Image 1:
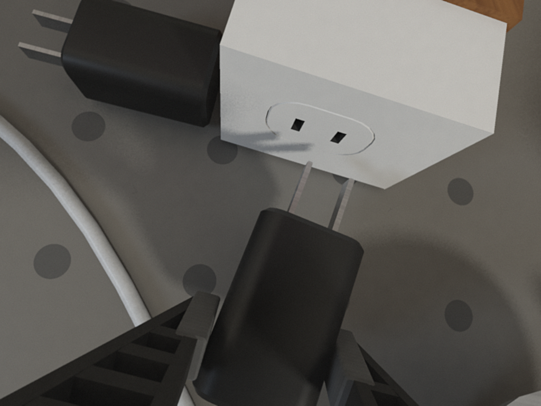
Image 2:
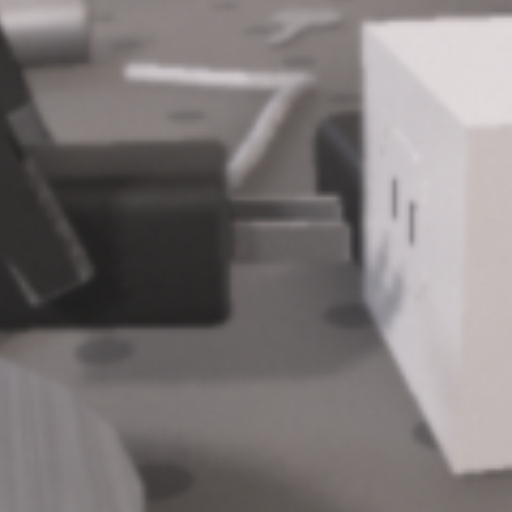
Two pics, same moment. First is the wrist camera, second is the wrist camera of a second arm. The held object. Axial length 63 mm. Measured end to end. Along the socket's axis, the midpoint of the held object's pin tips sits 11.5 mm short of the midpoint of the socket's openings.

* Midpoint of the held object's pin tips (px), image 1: (328, 172)
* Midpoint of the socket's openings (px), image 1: (317, 131)
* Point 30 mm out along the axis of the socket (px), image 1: (293, 228)
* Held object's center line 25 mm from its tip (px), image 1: (299, 253)
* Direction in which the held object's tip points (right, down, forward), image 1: [0.36, -0.90, 0.25]
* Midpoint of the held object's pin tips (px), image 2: (343, 228)
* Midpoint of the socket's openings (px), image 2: (403, 210)
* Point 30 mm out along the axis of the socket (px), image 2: (224, 224)
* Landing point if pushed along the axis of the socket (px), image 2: (412, 223)
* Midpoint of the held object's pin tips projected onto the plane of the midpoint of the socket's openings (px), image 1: (337, 137)
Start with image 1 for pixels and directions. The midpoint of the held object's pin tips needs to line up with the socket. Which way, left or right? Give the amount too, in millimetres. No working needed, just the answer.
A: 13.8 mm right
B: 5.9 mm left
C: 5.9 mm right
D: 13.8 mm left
B
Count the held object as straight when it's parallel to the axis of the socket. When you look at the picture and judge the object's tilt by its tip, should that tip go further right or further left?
The tip should go further left.
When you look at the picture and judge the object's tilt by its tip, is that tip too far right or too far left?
The tip is too far right.
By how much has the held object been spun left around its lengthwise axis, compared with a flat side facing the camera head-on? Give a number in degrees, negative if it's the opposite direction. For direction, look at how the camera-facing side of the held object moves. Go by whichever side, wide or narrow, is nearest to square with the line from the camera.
-8.9
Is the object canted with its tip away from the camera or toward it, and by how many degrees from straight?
Tip away from the camera, 2.5°
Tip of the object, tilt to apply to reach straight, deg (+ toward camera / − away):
2.5°
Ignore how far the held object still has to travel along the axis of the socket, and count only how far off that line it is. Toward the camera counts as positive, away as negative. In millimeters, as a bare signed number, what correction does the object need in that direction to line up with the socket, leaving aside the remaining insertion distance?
1.2
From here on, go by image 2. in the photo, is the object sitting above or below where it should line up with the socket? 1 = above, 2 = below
2
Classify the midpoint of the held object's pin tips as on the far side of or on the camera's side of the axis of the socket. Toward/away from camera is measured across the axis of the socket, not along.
Camera's side
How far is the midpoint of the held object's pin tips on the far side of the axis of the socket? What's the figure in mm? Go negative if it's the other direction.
-5.6
